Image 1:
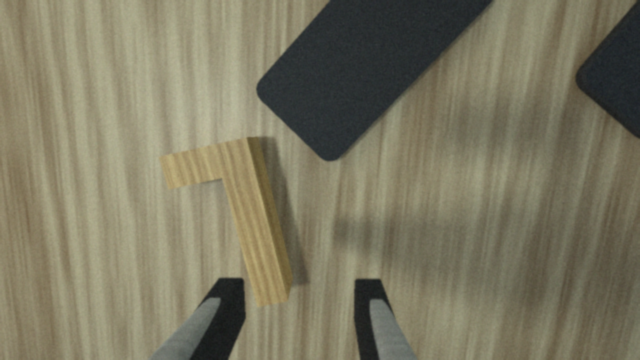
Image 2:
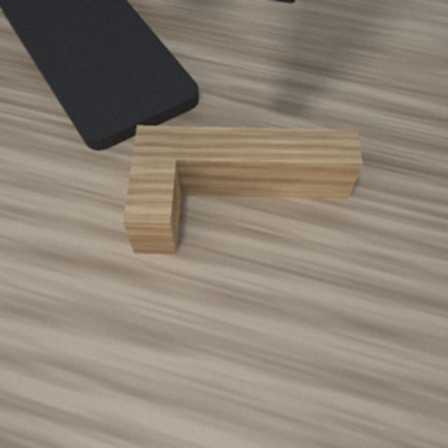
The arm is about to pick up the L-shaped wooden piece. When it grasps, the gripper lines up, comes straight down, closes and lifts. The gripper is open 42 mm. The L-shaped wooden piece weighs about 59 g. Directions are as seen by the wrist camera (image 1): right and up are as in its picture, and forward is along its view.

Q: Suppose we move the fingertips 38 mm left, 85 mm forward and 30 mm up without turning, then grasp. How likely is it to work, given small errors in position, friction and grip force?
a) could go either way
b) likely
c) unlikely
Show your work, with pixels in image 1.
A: Open fingertips: (222, 204) and (283, 204)
Their height above the table: 19 mm
Way in: clear.
The fingers overlap it by 13 mm from their tips.
Width at the pads: 24 mm
Once gripped, the pads press on it head-on.
Weight: about 59 g
Center of mass: (244, 206), 7 mm horizontally from the middle of where it's gripped
The pads can hold that.
Answer: b
